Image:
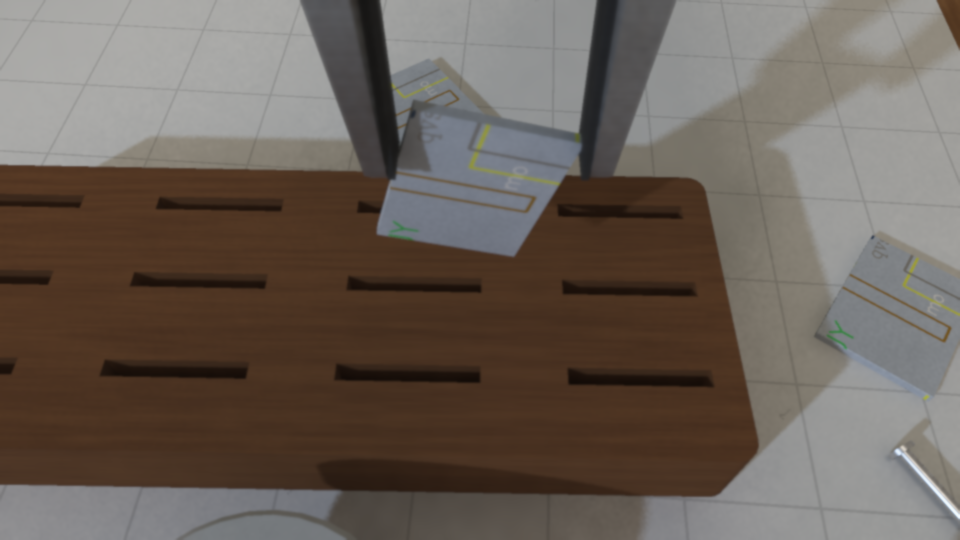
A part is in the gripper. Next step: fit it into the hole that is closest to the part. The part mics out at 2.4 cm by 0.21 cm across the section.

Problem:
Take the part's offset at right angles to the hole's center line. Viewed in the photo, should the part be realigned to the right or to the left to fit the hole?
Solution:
Left

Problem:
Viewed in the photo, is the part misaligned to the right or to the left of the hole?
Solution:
Right

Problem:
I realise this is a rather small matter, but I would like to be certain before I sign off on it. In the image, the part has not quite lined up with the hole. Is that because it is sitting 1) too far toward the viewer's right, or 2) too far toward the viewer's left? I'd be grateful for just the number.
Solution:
1

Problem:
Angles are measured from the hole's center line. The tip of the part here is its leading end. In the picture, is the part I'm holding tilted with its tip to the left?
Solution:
Yes

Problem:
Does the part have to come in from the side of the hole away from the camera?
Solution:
No

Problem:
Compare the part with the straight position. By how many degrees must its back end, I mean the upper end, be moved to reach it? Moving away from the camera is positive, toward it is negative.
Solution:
+7°

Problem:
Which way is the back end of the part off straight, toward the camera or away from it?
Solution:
Toward the camera, by 7°.

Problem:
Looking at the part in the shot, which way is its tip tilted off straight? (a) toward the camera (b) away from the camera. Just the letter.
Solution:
b
